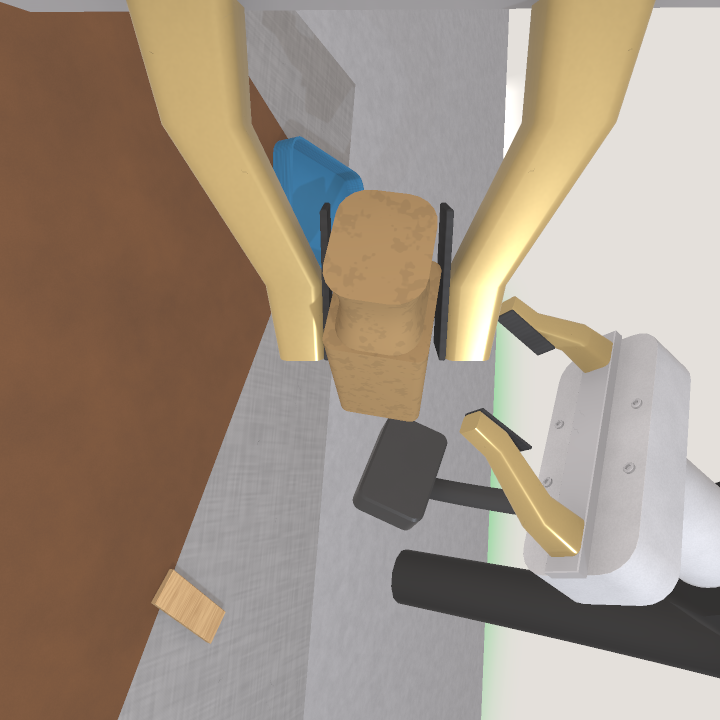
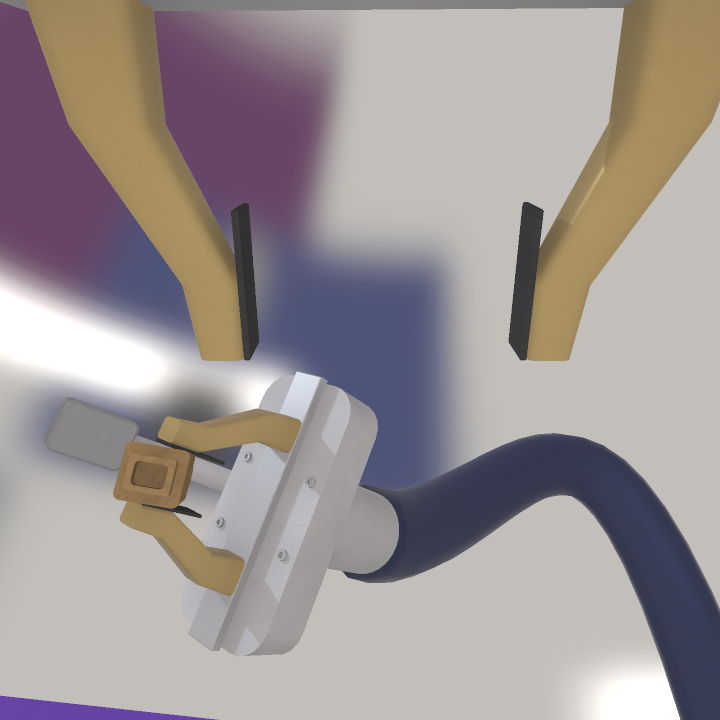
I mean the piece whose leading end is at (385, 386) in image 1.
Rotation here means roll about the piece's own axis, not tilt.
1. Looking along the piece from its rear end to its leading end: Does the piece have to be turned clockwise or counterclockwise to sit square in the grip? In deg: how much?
Counterclockwise, 10.5 degrees

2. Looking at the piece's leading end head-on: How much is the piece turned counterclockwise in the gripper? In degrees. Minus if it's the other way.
+10.5

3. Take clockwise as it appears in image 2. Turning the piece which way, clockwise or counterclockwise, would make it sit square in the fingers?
Clockwise

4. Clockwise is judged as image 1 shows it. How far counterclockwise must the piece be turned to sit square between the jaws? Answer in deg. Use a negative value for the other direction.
+10.5
